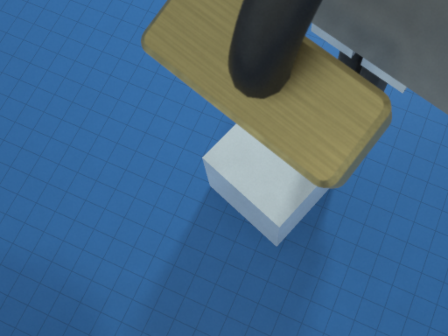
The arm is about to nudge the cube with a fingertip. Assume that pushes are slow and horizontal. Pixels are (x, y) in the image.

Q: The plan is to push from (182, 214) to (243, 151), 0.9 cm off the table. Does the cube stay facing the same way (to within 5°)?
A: No
